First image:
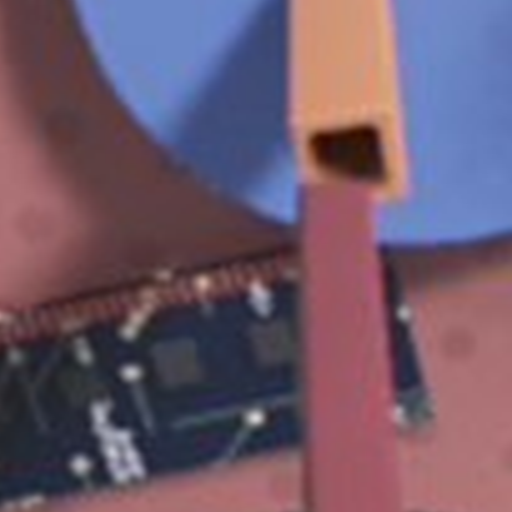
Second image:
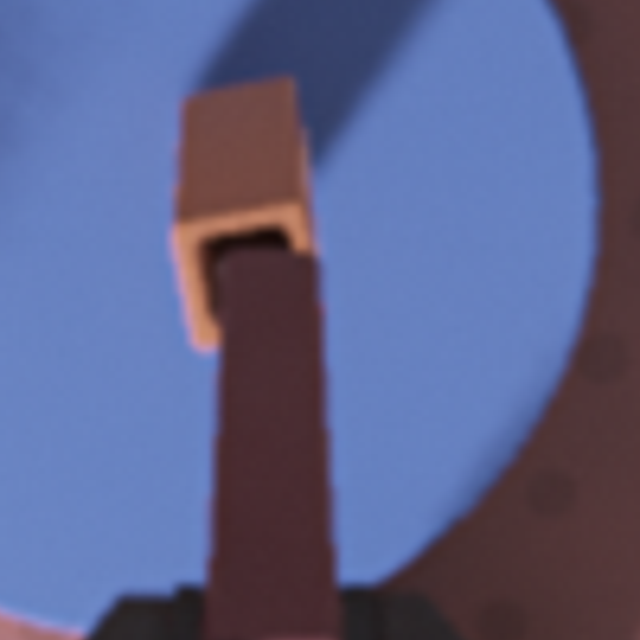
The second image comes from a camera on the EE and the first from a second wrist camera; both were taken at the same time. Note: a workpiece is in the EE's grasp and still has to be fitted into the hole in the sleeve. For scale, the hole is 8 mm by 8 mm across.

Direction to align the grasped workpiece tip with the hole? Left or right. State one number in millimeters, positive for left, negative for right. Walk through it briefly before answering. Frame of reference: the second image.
Tip at (271, 298), hole at (249, 275)
Gap along the axis ≈ 10.6 mm
Pushed straight in, it lands at (270, 262)
Its miss has a component of 21.4 px right
Scale that way ≈ 12.32 px/mm
Offset = 21.4 / 12.32 = 1.7 mm
Answer: 1.7
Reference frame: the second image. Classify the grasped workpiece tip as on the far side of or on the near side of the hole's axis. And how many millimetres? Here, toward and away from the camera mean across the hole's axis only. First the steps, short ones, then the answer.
The second image: tip at (271, 298), hole at (249, 275)
The first image: tip at (332, 215), hole at (347, 160)
Let g be the gap along the axis, d the offset away from the second image's camera, and s the offset to the right in the second image
s ≈ 1.7 mm
In the second image it looks 1.8 mm out along the axis: 0.27 g + 0.96 d - 0.01 s = 1.8
In the first image it looks 5.6 mm out along the axis: 0.44 g - 0.9 d - 0.02 s = 5.6
Solving: g = 10.6 mm, d = -1.1 mm
Answer: 1.1 mm to the near side
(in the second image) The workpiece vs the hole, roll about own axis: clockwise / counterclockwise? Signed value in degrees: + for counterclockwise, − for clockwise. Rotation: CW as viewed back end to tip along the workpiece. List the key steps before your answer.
Across its tip, its midline runs from (221, 298) to (322, 298)
Matched to the hole, that would run from (222, 307) to (321, 290)
So it's rolled about 10° clockwise
Answer: -10
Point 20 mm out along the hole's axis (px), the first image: (351, 249)
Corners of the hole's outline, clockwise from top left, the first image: (304, 132), (379, 120), (390, 187), (316, 198)
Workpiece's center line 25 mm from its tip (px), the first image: (340, 331)
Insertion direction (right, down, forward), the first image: [0.01, -0.53, 0.85]
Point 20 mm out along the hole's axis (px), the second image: (250, 347)
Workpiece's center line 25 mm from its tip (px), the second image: (272, 407)
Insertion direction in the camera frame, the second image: [-0.01, -0.40, 0.91]
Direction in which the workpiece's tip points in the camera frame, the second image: [0.00, -0.43, 0.90]
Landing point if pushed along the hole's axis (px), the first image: (331, 169)
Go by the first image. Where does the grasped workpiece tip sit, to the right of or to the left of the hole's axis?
Left
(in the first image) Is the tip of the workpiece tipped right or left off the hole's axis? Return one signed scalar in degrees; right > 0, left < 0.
-1
